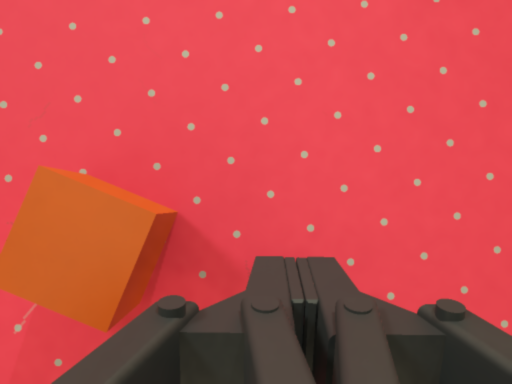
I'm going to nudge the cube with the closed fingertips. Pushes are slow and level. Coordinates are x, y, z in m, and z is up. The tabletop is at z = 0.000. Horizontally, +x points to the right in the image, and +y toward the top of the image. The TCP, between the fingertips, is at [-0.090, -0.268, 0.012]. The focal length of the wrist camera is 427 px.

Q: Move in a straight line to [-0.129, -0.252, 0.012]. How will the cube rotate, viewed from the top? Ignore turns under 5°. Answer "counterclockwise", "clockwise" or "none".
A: counterclockwise
